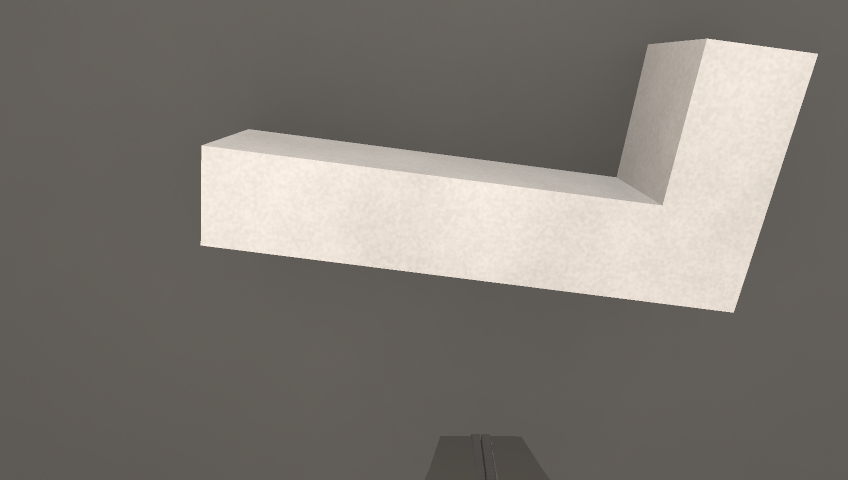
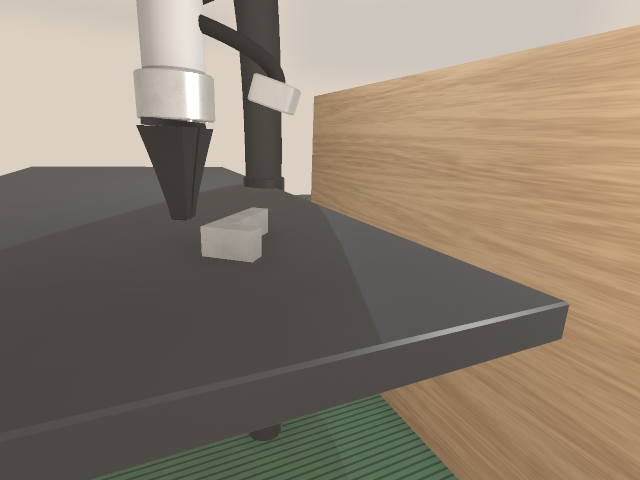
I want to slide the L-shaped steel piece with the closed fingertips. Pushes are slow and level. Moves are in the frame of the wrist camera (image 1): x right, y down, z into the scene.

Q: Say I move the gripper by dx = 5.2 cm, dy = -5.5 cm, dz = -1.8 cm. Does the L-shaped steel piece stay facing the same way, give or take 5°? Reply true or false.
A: false

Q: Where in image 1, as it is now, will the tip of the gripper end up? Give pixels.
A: [760, 211]

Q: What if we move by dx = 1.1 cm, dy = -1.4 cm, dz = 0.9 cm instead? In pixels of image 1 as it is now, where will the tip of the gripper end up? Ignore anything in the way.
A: [521, 390]

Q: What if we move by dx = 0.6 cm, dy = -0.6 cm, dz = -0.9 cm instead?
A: [514, 450]
